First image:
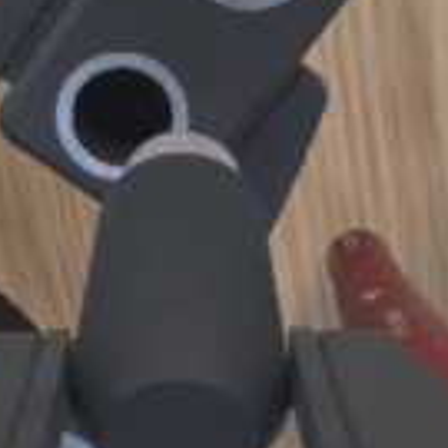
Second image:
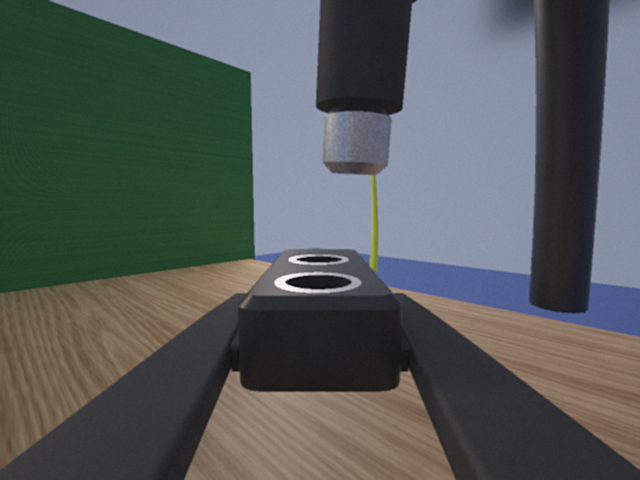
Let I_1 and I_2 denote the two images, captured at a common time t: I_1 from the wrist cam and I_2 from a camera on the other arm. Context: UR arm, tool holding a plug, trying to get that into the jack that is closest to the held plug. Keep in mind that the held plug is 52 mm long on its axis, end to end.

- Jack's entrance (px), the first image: [122, 117]
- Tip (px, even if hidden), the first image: [181, 181]
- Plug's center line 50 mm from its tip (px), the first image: [179, 428]
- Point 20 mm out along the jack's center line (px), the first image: [114, 156]
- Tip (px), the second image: [354, 174]
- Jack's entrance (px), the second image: [318, 281]
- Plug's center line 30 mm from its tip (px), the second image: [363, 27]
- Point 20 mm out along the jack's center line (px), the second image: [318, 190]
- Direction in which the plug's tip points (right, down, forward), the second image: [-0.05, 0.98, 0.18]
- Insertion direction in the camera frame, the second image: [0.00, 1.00, 0.10]
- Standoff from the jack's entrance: 24 mm
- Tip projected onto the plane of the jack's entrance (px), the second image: [353, 278]
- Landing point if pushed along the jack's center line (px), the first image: [181, 130]
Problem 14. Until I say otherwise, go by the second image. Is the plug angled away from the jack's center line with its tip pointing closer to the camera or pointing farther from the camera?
Farther
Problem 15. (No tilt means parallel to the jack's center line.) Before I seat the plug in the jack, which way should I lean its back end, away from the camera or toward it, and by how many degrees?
Away from the camera, by 4.3 degrees.
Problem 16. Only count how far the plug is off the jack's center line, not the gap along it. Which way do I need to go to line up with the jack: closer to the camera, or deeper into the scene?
Closer to the camera.
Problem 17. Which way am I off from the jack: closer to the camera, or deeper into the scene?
Deeper into the scene.
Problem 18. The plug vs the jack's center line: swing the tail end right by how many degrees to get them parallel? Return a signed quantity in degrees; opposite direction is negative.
-3.0
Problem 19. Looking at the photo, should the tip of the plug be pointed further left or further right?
It should be pointed further right.
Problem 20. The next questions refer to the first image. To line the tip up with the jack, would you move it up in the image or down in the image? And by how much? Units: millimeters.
Up, 2 mm
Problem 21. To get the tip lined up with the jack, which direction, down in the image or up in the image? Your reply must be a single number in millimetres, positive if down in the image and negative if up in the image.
-2
